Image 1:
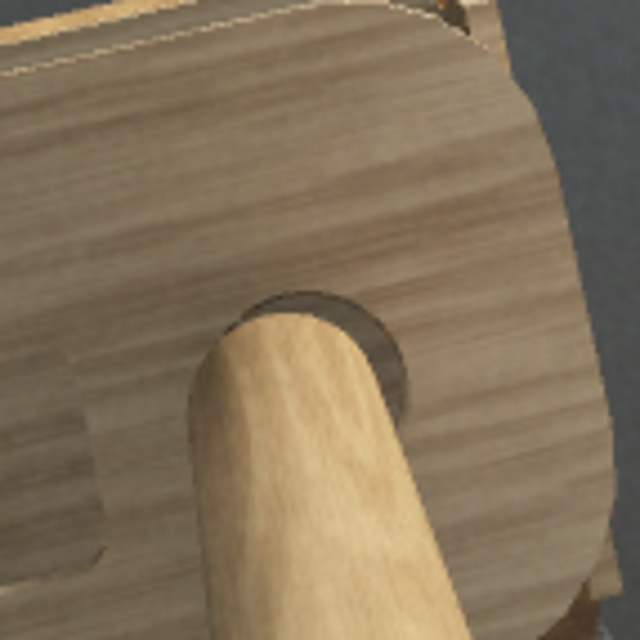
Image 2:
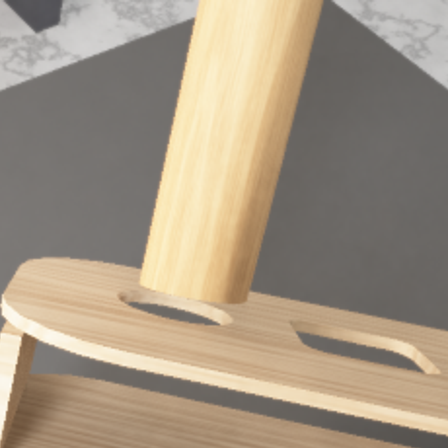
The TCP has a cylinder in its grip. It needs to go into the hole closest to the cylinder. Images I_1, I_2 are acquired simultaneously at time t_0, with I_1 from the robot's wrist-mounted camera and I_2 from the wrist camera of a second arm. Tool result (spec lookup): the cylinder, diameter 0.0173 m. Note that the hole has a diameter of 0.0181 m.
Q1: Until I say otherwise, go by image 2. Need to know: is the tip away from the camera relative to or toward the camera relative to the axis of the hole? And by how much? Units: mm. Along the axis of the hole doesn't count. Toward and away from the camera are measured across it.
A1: toward, 0.2 mm

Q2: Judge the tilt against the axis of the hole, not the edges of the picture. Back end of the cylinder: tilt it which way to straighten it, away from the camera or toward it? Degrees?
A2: Toward the camera, 3.1°

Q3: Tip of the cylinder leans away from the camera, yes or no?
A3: No

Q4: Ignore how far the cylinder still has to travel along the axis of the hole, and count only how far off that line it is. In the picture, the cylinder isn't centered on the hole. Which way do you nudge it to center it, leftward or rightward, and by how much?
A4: Leftward, 2.1 mm

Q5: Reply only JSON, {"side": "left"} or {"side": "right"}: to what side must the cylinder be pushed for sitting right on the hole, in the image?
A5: {"side": "left"}

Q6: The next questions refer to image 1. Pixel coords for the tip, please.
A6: [283, 410]

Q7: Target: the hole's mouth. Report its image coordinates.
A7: [305, 397]

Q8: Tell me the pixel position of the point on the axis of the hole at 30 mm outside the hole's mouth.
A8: [322, 515]

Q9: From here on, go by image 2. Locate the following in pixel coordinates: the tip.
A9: [192, 291]

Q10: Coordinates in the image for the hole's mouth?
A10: [174, 307]

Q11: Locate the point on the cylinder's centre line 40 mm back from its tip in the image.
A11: [254, 24]

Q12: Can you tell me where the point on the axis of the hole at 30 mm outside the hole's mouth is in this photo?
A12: [226, 116]

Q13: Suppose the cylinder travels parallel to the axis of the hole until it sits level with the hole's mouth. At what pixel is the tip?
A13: [187, 310]

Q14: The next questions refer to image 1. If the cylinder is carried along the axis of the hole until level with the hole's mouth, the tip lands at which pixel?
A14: [282, 399]
